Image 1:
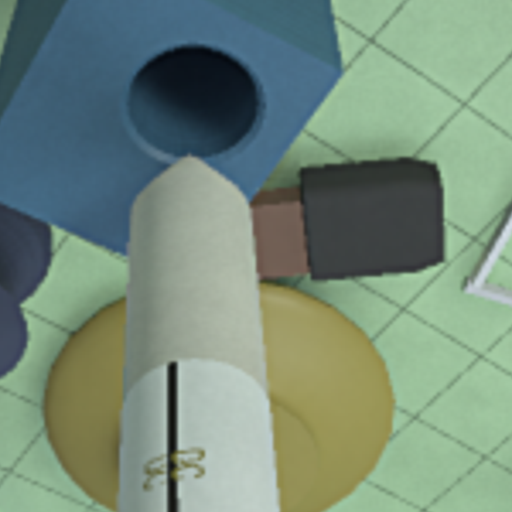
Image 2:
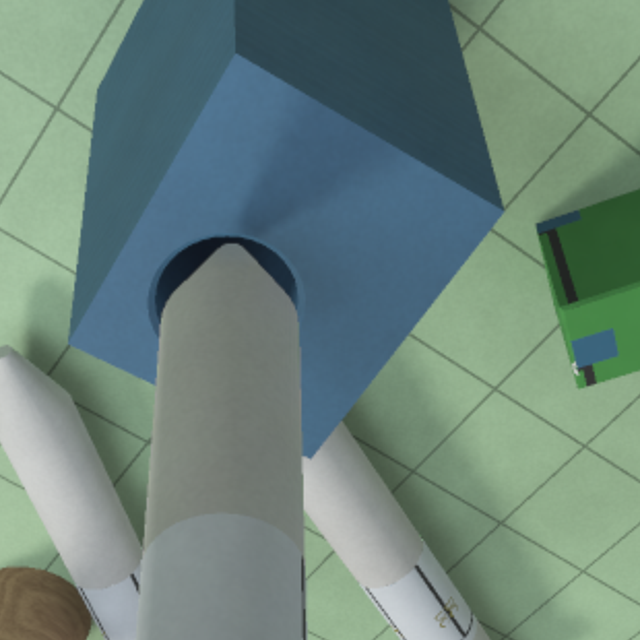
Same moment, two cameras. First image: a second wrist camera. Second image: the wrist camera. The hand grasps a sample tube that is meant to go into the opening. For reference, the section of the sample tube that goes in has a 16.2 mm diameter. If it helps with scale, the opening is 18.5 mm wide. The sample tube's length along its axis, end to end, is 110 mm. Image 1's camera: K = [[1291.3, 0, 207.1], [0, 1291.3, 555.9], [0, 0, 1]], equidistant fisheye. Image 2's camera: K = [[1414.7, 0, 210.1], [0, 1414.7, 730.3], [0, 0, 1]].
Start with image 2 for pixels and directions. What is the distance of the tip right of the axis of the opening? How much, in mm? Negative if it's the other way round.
1

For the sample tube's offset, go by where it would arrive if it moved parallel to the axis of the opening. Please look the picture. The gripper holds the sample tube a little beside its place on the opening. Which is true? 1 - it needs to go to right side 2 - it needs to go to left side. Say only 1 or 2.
2

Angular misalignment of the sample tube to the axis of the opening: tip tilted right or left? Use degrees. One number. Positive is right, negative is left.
1

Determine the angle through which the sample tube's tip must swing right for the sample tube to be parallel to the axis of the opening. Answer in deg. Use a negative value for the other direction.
-1

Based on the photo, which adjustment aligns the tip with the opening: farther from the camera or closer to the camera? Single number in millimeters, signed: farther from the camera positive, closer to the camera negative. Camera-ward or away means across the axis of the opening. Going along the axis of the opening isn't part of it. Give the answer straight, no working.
8

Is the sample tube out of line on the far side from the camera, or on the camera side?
On the camera side, 8 mm.

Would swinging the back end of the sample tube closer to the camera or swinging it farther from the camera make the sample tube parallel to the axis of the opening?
closer

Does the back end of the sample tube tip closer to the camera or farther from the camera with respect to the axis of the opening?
farther

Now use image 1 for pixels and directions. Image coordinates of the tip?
(189, 168)

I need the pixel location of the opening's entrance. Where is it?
(192, 106)

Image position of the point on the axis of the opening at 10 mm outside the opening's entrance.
(192, 143)

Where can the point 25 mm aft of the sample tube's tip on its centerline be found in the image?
(191, 265)

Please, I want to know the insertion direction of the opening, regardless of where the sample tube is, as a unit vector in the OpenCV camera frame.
[0.00, -0.76, 0.65]

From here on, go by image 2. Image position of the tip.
(231, 258)

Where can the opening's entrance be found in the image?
(226, 305)

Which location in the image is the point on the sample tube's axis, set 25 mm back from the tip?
(228, 385)

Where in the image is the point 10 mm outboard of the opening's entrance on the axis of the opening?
(227, 350)

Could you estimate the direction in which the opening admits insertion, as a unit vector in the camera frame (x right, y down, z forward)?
[0.00, -0.75, 0.66]

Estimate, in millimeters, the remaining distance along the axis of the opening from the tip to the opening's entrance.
3 mm

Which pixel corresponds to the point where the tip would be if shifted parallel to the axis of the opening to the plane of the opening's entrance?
(231, 245)

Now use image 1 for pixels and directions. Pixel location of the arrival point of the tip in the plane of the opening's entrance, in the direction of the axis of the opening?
(189, 157)
